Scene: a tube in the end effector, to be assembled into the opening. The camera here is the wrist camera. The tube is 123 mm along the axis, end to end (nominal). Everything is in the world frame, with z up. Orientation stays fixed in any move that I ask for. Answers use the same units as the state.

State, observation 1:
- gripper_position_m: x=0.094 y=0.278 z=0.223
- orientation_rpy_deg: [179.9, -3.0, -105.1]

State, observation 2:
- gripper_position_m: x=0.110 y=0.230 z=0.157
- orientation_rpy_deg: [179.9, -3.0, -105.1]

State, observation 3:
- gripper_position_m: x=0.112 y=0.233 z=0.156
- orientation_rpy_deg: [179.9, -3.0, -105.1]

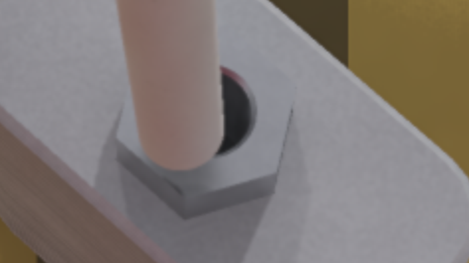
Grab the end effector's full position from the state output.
x=0.112 y=0.233 z=0.156
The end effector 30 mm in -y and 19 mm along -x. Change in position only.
x=-0.019 y=-0.030 z=0.000
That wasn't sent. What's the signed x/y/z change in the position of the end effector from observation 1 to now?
x=0.018 y=-0.045 z=-0.067
